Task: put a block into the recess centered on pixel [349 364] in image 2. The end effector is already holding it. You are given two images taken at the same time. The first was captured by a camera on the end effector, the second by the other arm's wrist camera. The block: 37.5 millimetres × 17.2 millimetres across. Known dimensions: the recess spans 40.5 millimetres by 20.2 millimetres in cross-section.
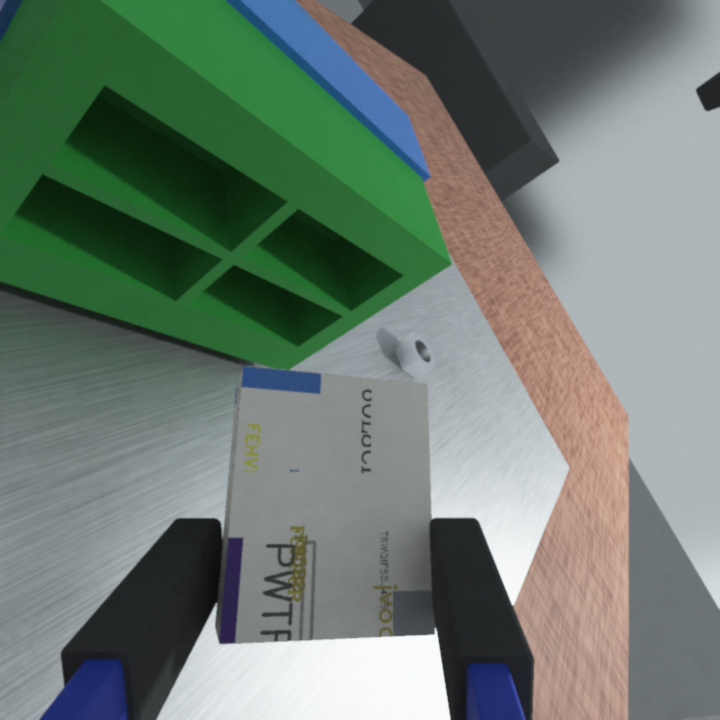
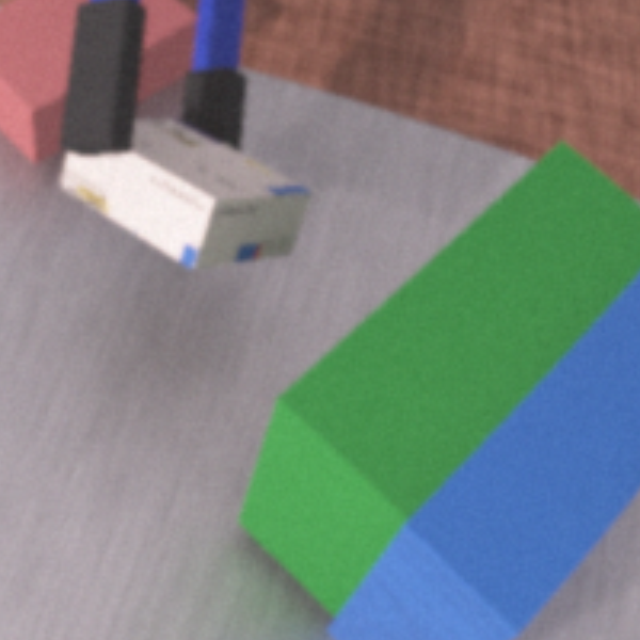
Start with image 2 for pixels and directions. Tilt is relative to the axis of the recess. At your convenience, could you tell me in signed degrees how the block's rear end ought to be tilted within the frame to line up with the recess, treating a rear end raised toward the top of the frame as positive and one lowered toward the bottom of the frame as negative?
+8°

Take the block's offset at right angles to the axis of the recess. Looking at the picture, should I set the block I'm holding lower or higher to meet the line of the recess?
lower

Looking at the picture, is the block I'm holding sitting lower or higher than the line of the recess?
higher

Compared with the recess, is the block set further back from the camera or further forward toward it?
Further back

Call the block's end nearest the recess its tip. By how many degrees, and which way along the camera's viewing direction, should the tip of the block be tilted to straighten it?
13° away from the camera
